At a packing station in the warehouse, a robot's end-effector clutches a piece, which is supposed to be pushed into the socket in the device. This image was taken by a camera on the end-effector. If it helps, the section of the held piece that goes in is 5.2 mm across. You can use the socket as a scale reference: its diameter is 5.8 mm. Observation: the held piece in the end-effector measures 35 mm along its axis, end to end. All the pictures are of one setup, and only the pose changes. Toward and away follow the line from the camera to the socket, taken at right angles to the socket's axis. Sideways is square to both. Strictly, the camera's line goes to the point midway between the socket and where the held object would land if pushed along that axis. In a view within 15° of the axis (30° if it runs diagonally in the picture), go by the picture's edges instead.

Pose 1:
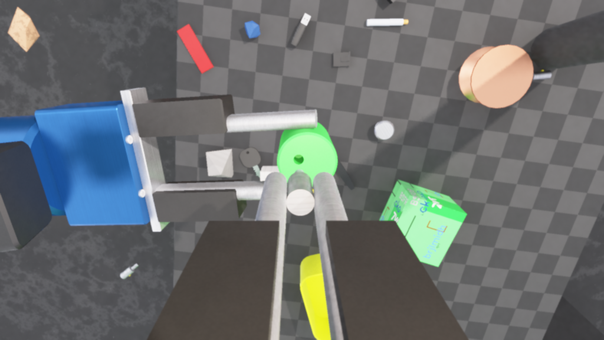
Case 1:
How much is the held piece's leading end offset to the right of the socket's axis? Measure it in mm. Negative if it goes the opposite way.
0.0
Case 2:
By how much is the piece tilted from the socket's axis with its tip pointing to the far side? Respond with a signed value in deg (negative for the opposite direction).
0
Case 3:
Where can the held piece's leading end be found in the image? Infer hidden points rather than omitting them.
(299, 173)
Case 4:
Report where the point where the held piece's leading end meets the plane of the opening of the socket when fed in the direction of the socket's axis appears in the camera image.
(298, 159)

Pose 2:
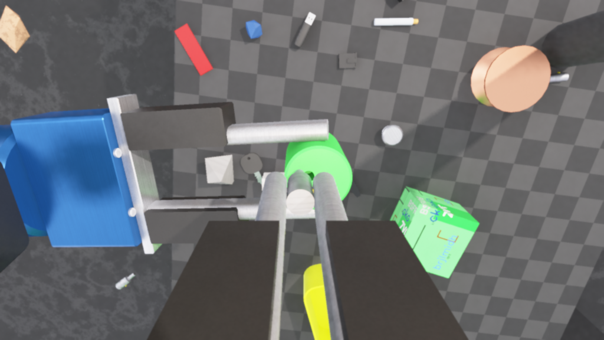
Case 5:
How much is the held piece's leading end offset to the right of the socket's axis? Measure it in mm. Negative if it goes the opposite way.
-4.4
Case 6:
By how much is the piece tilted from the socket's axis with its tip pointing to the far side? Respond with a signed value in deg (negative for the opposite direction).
0
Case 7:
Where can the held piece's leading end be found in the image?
(299, 173)
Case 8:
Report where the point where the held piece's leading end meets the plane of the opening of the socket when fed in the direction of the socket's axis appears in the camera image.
(299, 173)

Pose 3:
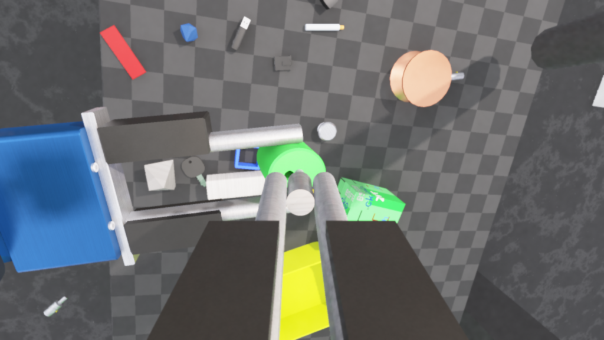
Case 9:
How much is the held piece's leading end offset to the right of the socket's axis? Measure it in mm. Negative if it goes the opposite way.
-0.1
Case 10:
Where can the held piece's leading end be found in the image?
(299, 173)
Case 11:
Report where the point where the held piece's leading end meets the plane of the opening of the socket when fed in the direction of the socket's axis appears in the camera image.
(289, 160)

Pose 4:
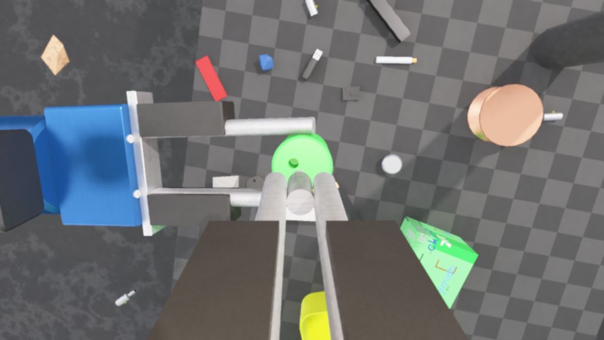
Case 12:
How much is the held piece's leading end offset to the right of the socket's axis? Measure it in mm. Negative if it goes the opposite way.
4.0
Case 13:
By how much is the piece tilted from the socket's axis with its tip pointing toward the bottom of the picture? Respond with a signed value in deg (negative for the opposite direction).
-8
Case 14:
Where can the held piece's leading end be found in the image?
(299, 173)
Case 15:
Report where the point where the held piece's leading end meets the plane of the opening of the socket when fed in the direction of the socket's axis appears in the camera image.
(300, 166)

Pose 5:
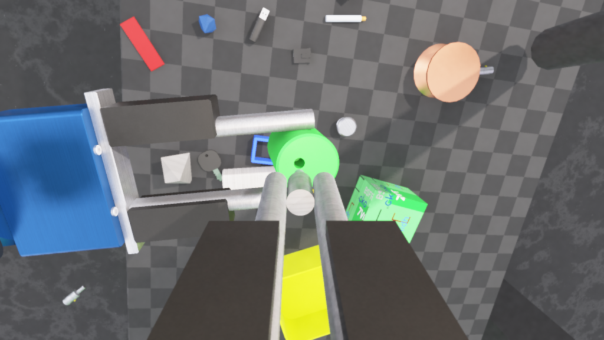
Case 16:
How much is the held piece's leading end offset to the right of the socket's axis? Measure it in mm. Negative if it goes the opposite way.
-2.8
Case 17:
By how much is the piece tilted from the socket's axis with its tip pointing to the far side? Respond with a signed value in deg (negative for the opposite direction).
6
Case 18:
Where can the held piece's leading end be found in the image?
(299, 173)
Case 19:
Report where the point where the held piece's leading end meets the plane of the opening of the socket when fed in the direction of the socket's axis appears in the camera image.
(295, 166)

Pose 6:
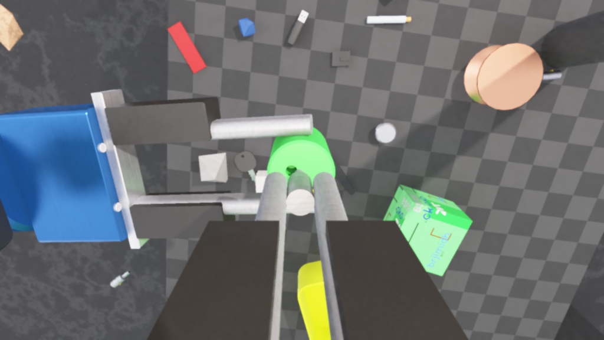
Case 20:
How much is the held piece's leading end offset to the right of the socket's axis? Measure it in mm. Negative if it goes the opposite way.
3.8
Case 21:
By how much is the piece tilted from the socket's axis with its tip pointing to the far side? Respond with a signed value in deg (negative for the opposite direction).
0
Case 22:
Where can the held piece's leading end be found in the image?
(299, 173)
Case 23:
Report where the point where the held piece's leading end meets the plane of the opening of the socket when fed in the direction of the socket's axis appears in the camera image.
(299, 172)

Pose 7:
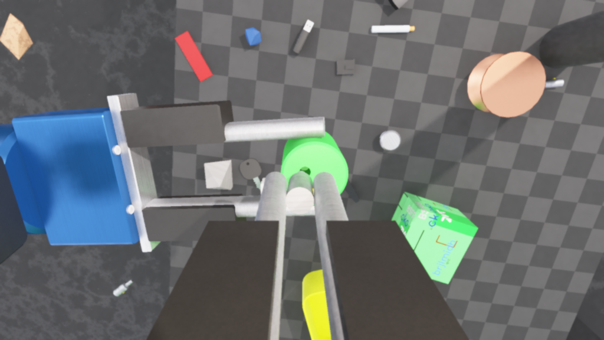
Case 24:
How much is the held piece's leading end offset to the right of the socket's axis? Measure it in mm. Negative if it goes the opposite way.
-2.0
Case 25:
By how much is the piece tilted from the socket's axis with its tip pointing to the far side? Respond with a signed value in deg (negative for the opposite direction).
1
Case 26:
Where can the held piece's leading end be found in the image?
(301, 175)
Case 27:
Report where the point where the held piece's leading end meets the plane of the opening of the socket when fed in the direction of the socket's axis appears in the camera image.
(300, 173)

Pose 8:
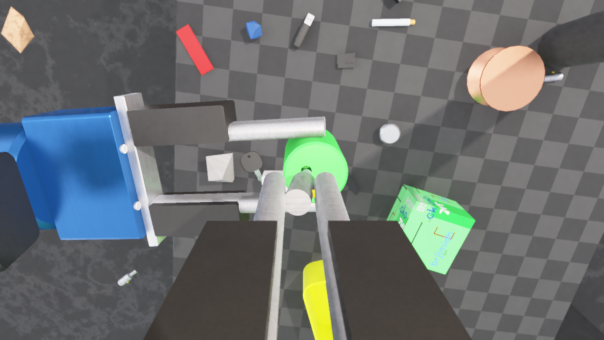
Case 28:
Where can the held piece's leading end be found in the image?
(306, 173)
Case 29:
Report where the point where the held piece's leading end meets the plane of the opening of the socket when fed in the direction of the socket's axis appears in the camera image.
(306, 168)
